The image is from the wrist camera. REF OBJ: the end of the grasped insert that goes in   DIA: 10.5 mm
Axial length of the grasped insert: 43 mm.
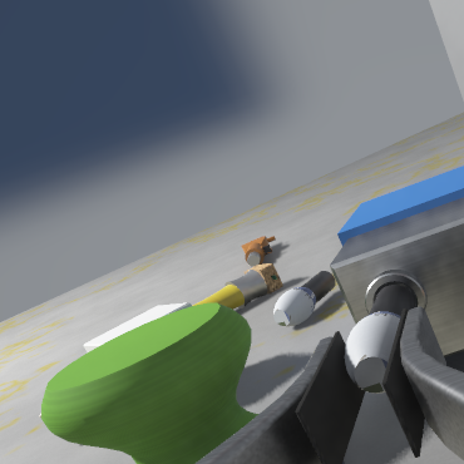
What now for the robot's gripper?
It's lined up and straight, so guide it straight in.

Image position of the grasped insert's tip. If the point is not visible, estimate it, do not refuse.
(395, 303)

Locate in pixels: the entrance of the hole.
(395, 302)

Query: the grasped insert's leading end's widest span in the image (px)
38 px

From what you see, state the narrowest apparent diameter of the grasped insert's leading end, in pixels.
35 px

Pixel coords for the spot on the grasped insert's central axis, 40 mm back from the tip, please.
(375, 369)

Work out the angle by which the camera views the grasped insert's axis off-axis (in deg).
21°

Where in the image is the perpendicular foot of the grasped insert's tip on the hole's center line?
(395, 302)

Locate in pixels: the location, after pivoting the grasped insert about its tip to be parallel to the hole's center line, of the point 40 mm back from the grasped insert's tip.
(374, 369)

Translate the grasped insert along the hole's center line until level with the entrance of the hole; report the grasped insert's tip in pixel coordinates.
(395, 303)
